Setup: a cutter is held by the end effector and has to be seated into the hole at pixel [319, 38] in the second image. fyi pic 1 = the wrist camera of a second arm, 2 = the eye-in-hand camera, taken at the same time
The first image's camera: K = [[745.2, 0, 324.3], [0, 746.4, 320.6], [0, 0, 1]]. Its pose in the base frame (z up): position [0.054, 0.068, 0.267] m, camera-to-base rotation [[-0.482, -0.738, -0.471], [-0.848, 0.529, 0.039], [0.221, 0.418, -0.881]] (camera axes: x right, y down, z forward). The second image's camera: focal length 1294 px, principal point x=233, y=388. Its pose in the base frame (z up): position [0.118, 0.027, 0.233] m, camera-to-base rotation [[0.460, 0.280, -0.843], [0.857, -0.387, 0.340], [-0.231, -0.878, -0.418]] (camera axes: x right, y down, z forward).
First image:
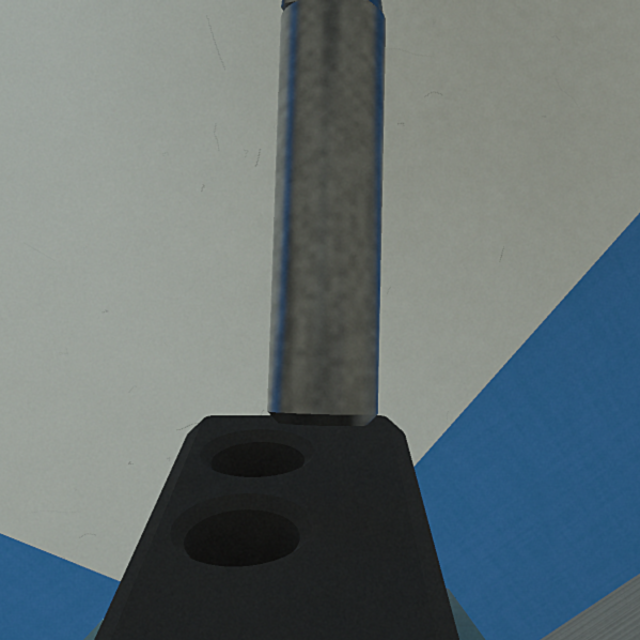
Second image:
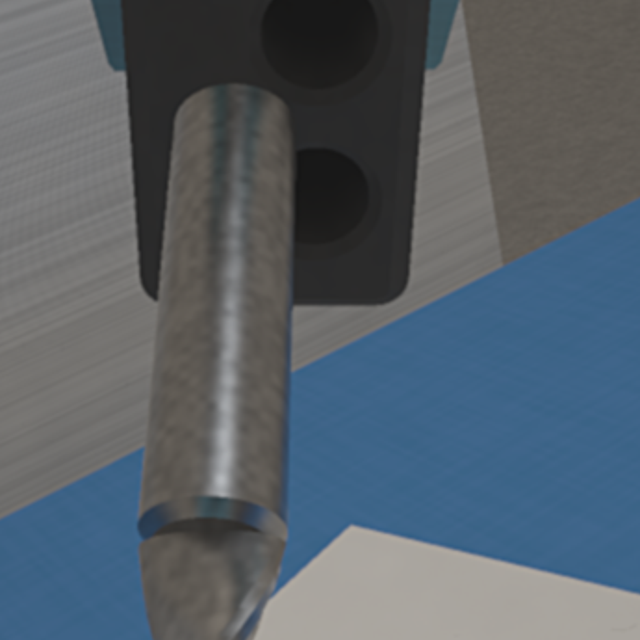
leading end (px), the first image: x=322, y=423
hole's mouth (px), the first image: x=242, y=526
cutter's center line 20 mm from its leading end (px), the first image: x=327, y=227
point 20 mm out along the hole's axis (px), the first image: x=235, y=328
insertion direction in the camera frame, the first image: [0.00, 0.97, 0.25]
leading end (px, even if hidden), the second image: x=235, y=120
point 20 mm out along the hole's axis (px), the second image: x=327, y=131
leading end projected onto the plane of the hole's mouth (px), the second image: x=237, y=80
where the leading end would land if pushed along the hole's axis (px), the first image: x=322, y=506
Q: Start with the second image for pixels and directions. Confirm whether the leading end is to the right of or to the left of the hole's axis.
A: left
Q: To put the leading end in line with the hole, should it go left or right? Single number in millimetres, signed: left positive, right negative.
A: -7.9
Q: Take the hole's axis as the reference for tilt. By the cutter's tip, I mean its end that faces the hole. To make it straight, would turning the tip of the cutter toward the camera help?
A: No
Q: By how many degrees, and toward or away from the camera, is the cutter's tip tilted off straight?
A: 20 degrees, toward the camera.
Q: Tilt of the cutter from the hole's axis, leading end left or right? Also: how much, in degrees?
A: right, 2°
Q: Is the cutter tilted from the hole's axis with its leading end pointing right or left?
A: right
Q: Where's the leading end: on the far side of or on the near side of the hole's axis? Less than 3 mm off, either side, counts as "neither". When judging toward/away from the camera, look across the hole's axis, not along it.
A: far side
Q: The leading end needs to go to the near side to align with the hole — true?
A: yes
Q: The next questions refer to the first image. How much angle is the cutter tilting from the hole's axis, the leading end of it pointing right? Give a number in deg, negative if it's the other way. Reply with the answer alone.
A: -3
